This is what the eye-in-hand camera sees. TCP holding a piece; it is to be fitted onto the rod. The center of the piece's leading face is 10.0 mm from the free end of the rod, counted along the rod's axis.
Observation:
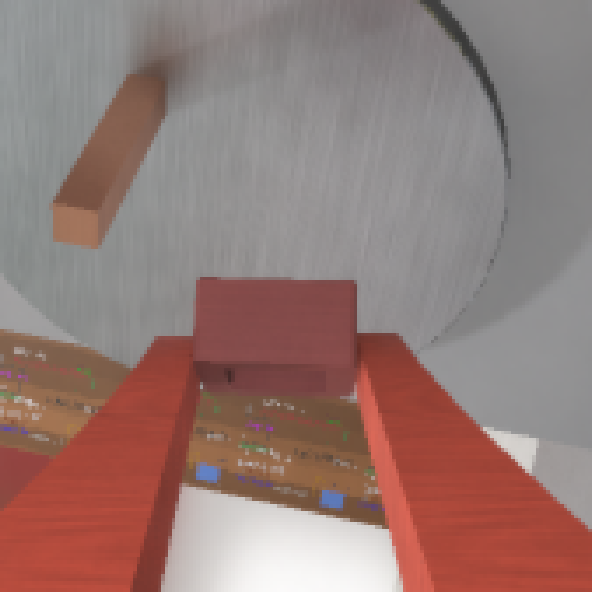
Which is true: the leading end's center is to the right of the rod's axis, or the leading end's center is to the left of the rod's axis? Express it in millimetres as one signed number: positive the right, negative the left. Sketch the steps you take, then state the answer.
Leading end at [279, 301], rod at [75, 226]
Gap along the axis ≈ 10.0 mm
Pushed straight on, it lands at [289, 264]
Its miss has a component of 212.8 px to the right
Scale that way ≈ 5.61 px/mm
Offset = 212.8 / 5.61 = 37.9 mm
Answer: 37.9
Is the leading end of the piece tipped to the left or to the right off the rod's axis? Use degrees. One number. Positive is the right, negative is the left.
-17
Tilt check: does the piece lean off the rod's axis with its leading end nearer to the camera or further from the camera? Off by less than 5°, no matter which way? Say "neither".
Nearer
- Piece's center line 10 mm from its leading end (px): [277, 359]
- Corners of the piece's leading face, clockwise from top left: [195, 276], [358, 280], [353, 323], [211, 319]
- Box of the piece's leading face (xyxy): [195, 276, 358, 323]
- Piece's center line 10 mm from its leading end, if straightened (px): [268, 341]
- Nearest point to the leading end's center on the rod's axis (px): [56, 260]
